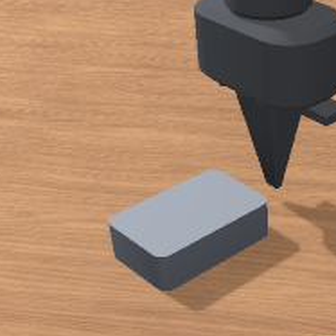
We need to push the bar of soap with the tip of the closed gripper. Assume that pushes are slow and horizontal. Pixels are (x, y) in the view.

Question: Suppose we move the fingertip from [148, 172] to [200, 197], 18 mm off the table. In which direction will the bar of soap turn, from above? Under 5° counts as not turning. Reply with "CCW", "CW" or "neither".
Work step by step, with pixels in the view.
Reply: In the view, it goes mostly right.
The center of mass is at [190, 227]. Projected to the push's height, it's at [189, 217].
The push's line passes above the center of mass.
Pushing right, above the center of mass, turns it clockwise.
Answer: CW
